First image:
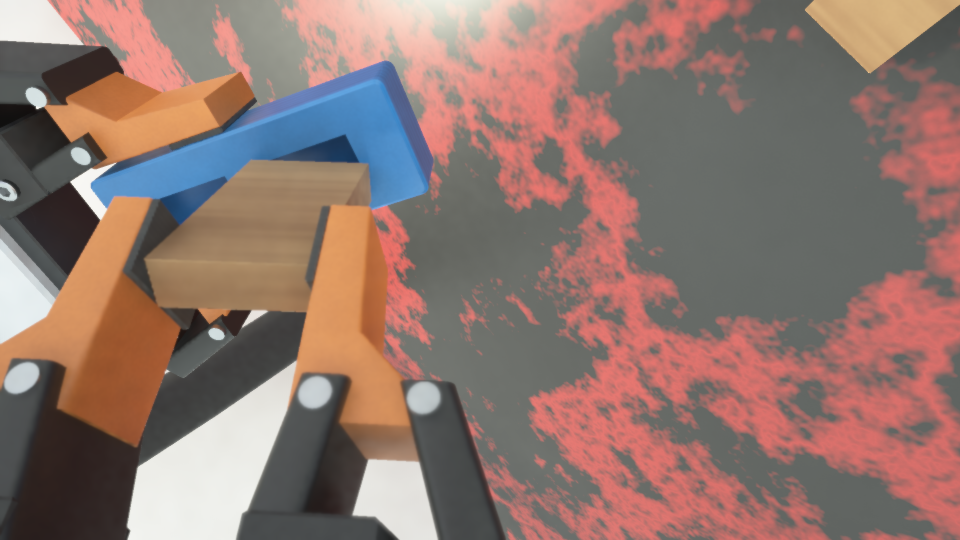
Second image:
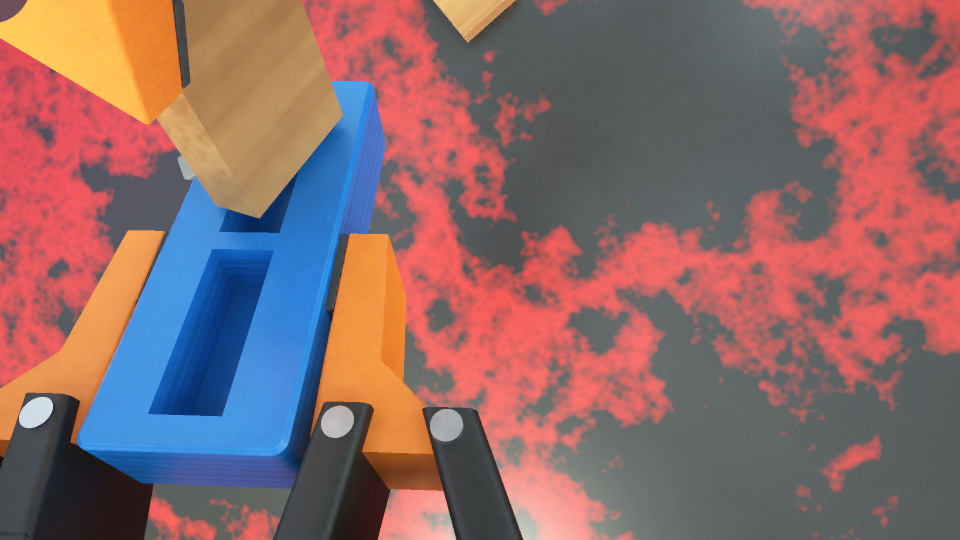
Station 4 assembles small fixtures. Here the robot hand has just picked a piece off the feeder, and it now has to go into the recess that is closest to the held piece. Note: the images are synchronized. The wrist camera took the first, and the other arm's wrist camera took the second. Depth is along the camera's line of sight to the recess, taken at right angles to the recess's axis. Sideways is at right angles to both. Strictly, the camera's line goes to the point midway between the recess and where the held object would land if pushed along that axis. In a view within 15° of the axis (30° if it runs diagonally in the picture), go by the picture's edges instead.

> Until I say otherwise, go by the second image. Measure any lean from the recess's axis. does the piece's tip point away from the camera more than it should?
no

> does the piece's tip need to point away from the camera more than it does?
yes

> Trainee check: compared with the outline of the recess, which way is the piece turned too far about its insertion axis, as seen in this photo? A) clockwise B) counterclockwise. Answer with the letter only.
A

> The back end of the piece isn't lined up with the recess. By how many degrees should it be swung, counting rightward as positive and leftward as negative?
+3°

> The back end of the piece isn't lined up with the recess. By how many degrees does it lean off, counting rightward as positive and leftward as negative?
-3°

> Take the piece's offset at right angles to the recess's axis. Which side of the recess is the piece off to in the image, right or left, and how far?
Right, 3.0 mm

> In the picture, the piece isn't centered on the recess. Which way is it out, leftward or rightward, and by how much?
Rightward, 3.0 mm

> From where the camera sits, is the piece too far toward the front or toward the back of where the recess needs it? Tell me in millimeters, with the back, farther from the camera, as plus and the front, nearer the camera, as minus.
+0.7 mm

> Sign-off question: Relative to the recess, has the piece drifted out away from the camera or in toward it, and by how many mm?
Out away from the camera, 0.7 mm
